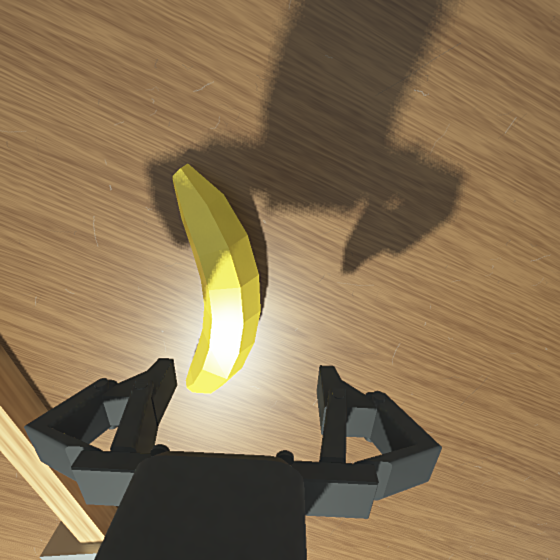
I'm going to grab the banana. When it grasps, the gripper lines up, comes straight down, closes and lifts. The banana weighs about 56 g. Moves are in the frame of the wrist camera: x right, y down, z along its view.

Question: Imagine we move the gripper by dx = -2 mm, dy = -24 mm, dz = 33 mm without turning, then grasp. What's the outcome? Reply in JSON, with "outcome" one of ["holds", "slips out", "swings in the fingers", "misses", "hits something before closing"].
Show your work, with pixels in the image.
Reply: Open fingertips: (193, 310) and (307, 315)
Their height above the table: 7 mm
Way in: clear.
The fingers overlap it by 19 mm from their tips.
Width at the pads: 29 mm
Once gripped, the pads press on it head-on.
Weight: about 56 g
Center of mass: (221, 306), 7 mm horizontally from the middle of where it's gripped
The pads can hold that.
Answer: {"outcome": "holds"}

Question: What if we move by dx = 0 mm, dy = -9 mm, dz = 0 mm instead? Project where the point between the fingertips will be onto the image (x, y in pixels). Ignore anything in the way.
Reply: (246, 354)

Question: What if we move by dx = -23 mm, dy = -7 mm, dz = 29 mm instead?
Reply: (210, 344)

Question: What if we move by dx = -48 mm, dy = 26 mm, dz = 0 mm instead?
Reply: (137, 434)

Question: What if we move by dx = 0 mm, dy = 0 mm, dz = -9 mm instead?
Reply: (243, 383)

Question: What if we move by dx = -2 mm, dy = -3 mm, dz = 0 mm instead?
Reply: (242, 368)

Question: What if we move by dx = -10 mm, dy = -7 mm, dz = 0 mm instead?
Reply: (223, 360)
